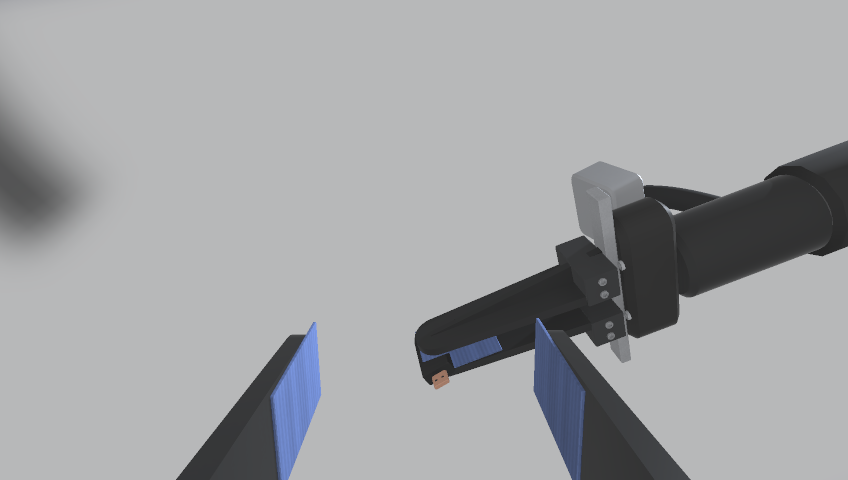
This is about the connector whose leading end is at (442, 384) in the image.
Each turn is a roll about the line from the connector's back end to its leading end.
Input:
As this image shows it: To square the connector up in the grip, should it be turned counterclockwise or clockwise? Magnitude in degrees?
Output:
Clockwise, 13°
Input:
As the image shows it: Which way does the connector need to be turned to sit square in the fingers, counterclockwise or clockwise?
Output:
Clockwise
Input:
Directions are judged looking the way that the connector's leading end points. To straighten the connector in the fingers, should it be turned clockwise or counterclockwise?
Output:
Counterclockwise
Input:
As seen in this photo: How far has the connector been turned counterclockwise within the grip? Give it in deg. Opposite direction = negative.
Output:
13
